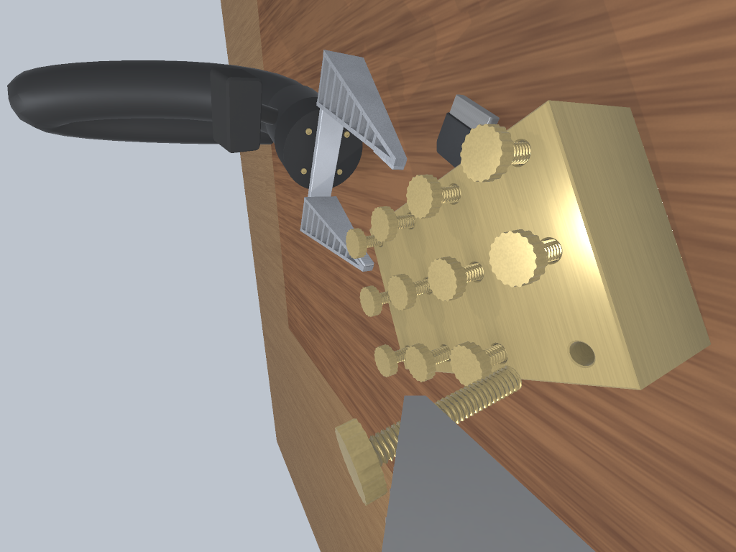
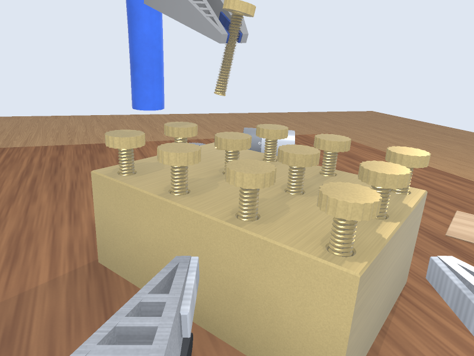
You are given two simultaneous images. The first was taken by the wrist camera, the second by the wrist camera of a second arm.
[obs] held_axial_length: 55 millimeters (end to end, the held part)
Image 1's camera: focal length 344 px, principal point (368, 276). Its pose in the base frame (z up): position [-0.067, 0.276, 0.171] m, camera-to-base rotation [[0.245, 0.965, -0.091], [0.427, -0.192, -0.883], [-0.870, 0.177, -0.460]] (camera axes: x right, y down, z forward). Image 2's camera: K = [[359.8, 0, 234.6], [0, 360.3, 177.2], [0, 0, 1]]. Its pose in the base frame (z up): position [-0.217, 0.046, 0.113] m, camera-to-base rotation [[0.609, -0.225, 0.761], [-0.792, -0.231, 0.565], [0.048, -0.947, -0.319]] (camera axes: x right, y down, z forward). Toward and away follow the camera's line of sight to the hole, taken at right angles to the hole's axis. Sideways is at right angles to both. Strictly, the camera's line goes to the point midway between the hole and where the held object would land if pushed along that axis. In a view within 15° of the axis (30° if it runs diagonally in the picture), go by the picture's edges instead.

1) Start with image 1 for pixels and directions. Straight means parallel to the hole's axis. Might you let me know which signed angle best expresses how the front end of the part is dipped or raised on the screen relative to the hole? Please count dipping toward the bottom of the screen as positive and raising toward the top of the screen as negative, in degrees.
-3°

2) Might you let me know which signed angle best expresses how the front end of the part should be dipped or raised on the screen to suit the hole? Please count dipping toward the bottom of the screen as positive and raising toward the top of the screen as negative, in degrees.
+3°

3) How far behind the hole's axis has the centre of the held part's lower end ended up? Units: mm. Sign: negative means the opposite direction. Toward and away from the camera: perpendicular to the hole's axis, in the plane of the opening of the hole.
-2.1

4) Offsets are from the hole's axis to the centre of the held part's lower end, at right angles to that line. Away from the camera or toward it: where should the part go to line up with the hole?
Away from it

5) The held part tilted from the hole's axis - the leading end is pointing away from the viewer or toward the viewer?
Toward
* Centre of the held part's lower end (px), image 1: (512, 377)
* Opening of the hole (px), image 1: (580, 354)
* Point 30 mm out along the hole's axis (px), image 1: (524, 381)
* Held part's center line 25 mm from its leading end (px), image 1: (445, 413)
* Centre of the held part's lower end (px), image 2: (219, 94)
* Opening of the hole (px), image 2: (221, 148)
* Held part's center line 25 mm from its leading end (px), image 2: (228, 54)
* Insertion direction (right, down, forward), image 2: [-0.05, 0.95, 0.32]
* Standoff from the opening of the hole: 35.6 mm
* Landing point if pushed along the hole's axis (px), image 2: (217, 148)
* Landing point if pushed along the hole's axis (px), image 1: (580, 345)

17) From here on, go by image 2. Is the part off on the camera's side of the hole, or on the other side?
the camera's side

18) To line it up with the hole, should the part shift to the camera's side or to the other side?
the other side

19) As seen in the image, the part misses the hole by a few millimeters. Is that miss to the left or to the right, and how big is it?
To the left, 2.7 mm

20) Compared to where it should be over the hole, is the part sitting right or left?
left
